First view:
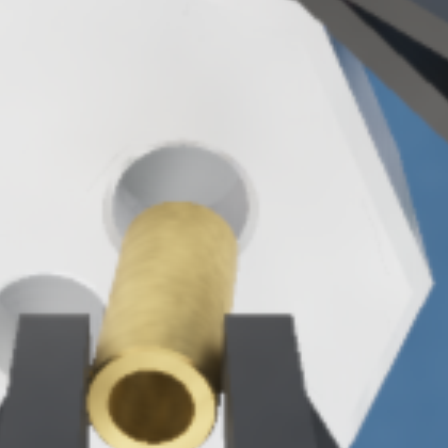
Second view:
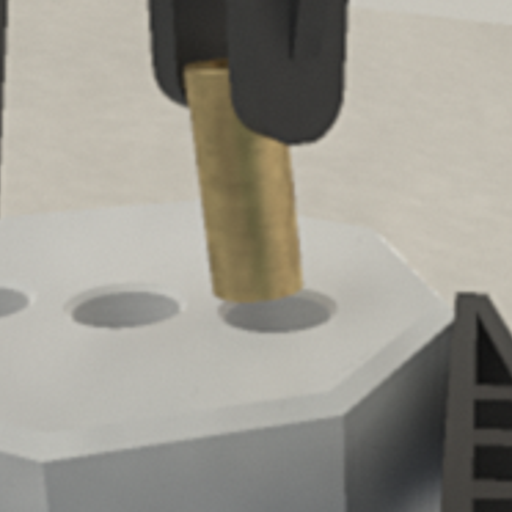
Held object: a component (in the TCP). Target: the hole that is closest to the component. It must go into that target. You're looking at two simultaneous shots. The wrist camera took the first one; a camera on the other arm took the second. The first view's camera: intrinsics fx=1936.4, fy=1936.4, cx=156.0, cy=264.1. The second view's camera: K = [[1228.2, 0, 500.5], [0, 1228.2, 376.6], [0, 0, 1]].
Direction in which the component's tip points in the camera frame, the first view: [0.10, -0.47, 0.88]
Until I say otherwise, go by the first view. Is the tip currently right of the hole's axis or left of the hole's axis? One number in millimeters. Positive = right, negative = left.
-0.1
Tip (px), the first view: [180, 253]
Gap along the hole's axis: 2.9 mm
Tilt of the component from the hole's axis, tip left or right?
Right
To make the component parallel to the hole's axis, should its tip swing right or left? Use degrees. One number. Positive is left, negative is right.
6
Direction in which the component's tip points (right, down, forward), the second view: [0.03, 0.93, 0.37]
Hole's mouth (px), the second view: [277, 309]
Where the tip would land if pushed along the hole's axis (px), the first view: [179, 236]
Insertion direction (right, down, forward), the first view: [0.00, -0.47, 0.88]
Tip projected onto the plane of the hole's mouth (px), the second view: [259, 314]
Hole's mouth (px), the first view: [180, 211]
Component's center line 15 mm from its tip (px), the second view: [241, 142]
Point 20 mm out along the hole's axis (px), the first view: [183, 338]
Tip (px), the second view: [258, 288]
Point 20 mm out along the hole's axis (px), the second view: [269, 120]
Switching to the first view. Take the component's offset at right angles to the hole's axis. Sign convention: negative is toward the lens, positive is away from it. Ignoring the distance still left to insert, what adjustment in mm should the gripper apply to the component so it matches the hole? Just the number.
-2.2
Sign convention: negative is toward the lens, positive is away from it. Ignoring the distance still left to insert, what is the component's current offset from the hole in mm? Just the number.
2.2
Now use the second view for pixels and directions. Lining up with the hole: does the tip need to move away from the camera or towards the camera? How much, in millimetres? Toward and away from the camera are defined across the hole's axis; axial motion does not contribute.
Away, 1.2 mm
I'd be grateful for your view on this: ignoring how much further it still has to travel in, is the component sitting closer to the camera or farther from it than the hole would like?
closer
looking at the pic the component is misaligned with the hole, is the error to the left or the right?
to the left
